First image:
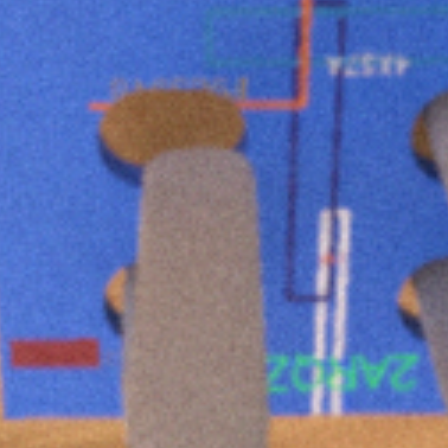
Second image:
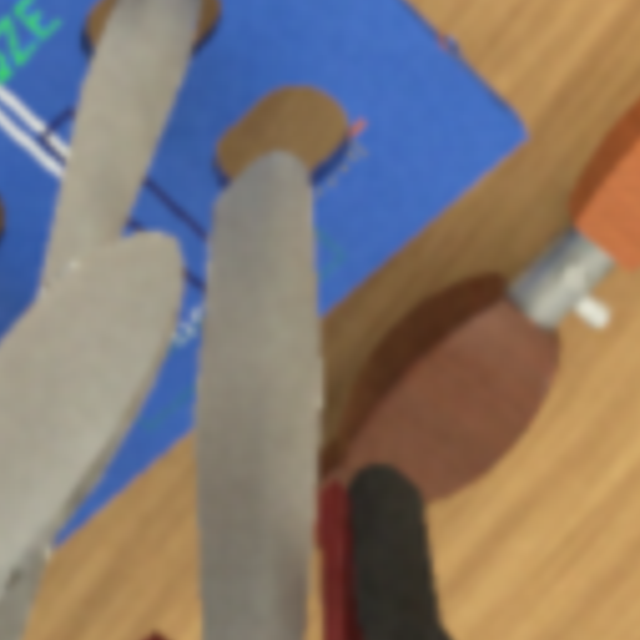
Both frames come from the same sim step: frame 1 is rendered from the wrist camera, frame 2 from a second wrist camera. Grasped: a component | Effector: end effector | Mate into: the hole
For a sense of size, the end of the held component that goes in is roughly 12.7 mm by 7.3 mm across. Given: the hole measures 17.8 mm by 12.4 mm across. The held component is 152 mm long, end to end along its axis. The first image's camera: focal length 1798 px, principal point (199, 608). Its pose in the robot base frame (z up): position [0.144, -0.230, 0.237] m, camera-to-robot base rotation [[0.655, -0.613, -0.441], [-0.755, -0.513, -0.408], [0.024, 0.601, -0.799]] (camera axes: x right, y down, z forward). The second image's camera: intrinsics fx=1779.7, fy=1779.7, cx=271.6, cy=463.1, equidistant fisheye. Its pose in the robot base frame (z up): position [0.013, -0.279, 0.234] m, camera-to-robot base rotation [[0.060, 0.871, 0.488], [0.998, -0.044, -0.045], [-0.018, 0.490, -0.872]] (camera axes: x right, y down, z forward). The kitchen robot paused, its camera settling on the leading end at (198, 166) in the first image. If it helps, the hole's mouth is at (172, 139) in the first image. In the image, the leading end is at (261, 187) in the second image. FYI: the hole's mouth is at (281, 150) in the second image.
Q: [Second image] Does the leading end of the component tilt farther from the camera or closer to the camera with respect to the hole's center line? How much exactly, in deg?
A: 1° farther
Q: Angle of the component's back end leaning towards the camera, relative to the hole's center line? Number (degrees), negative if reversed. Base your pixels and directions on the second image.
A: 1
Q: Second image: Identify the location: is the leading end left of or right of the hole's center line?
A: Left
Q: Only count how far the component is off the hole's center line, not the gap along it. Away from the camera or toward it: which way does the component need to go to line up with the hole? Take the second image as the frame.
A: toward
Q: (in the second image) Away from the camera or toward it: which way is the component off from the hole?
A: away
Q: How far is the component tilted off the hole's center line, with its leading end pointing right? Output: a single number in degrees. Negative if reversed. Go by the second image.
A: -1
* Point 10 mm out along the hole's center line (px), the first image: (173, 174)
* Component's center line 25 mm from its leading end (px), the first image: (198, 264)
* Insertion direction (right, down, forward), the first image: [-0.02, -0.60, 0.80]
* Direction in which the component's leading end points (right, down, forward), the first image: [0.00, -0.60, 0.80]
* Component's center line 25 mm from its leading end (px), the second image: (260, 269)
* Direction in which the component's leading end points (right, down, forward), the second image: [0.00, -0.48, 0.88]
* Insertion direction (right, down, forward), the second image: [0.02, -0.49, 0.87]
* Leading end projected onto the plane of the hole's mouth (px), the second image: (263, 165)
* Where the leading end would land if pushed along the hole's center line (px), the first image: (197, 140)
